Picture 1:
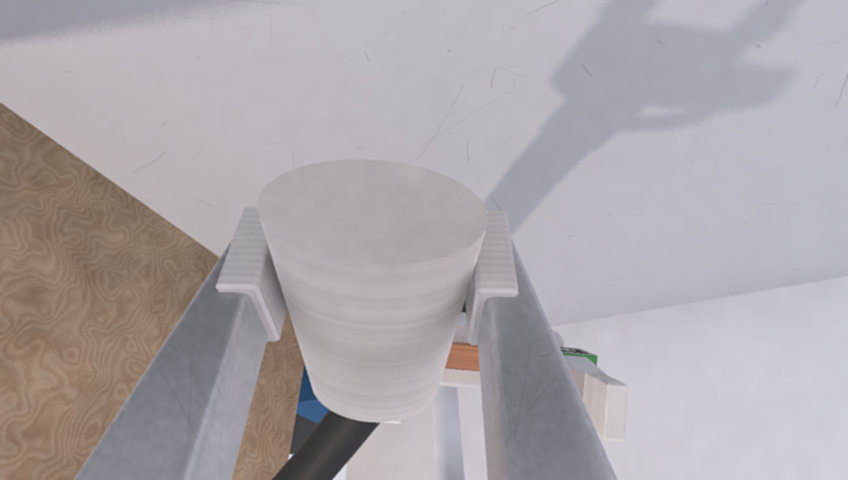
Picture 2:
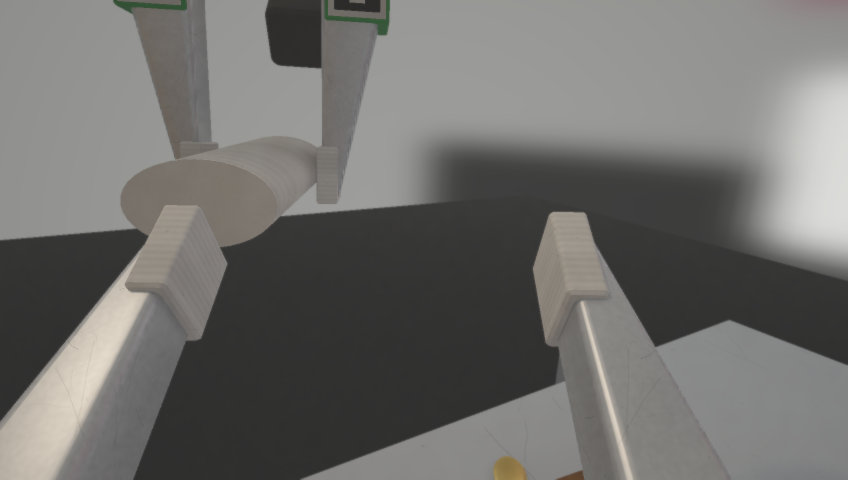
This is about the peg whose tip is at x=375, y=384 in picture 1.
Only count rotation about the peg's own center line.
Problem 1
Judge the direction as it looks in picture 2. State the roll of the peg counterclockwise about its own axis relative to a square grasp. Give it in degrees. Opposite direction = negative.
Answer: 1.9
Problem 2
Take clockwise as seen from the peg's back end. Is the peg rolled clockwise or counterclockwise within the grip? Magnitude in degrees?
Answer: clockwise, 1.9°
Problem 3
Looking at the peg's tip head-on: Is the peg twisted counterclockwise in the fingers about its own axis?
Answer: yes
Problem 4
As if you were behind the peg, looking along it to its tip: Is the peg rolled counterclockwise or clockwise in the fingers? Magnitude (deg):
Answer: clockwise, 1.9°
